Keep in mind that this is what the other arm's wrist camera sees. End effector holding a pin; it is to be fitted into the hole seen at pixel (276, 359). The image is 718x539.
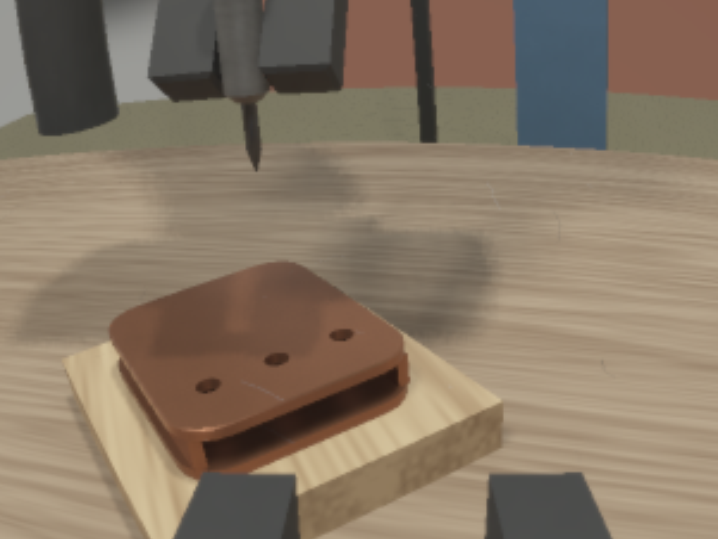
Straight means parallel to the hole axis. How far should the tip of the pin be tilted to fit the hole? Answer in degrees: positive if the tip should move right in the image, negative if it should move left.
+2°
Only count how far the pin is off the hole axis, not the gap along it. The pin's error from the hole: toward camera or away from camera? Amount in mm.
Away from camera, 6.2 mm.
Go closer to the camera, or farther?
Closer.
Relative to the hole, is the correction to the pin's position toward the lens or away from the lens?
Toward the lens
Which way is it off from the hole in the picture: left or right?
Right
